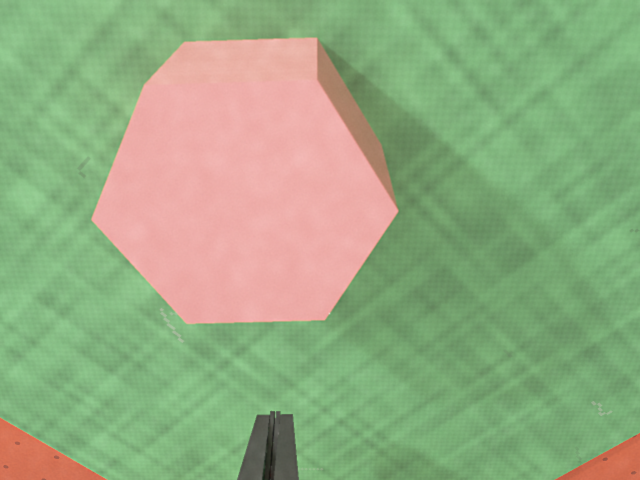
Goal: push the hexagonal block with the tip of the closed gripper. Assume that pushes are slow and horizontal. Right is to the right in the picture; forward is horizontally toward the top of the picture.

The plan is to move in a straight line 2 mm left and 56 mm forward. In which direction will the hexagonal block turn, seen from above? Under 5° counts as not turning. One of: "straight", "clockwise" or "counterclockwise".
straight
